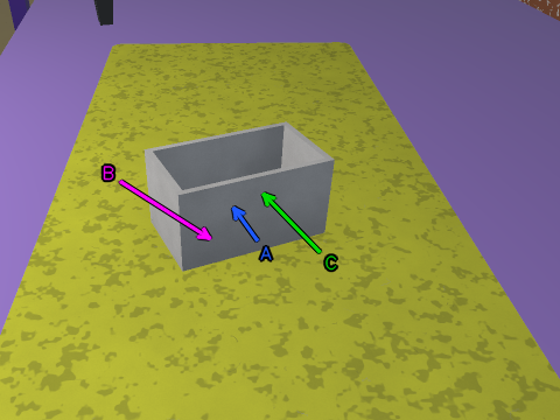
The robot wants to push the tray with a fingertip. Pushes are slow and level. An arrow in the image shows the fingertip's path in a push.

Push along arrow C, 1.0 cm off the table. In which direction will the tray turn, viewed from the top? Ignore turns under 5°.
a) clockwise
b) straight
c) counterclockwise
c
